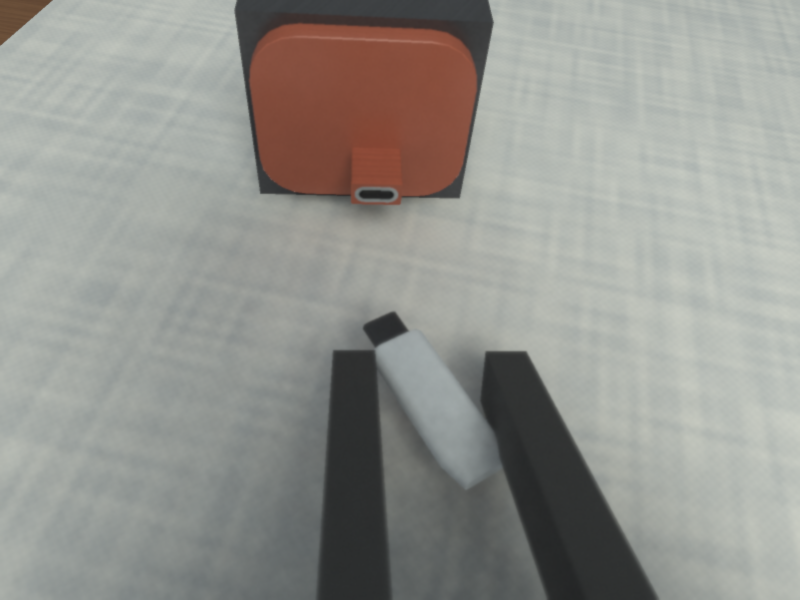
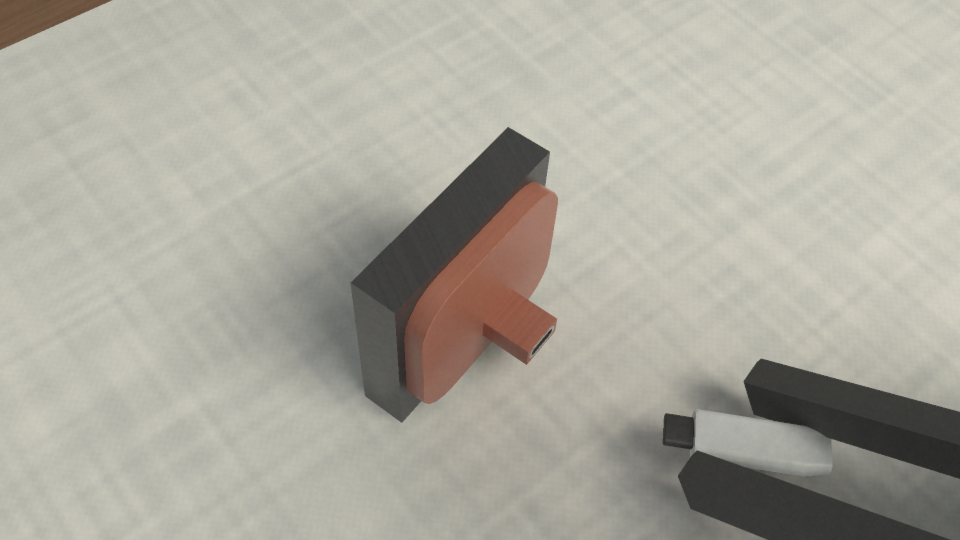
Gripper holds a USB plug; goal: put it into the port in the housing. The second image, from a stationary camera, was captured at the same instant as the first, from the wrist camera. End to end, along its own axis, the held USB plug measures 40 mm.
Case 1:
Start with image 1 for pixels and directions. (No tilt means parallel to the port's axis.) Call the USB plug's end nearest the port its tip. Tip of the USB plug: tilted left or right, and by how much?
Left by 29°

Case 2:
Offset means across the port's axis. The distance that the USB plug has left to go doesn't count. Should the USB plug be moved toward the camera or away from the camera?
toward the camera

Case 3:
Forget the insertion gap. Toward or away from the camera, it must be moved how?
Toward the camera

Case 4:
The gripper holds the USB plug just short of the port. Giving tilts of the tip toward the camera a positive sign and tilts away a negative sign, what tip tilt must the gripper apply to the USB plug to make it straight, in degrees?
-4°

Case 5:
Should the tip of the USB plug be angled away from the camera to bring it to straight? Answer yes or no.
yes
